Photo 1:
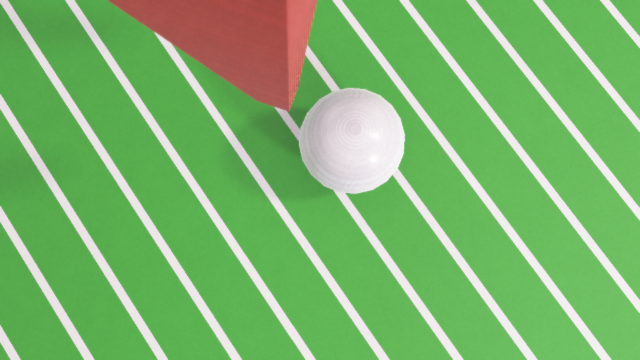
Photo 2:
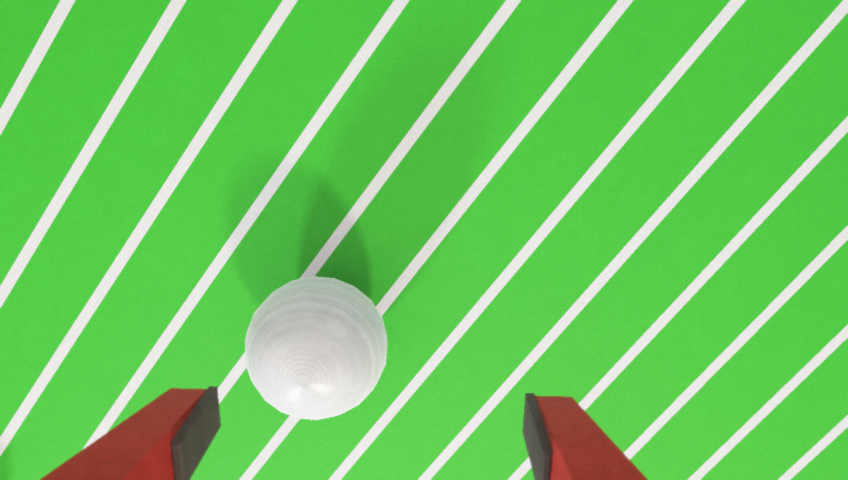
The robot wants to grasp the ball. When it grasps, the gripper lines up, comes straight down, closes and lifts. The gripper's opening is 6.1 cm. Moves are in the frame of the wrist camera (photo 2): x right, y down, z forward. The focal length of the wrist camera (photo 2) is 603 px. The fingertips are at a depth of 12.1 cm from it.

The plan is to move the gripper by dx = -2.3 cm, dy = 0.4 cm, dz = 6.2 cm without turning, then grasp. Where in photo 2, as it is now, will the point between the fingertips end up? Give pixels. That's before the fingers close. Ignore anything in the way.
(312, 365)

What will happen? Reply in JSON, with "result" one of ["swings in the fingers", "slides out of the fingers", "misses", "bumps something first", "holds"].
{"result": "slides out of the fingers"}

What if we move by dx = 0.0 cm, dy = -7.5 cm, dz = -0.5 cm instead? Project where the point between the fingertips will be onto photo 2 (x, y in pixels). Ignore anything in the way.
(369, 27)
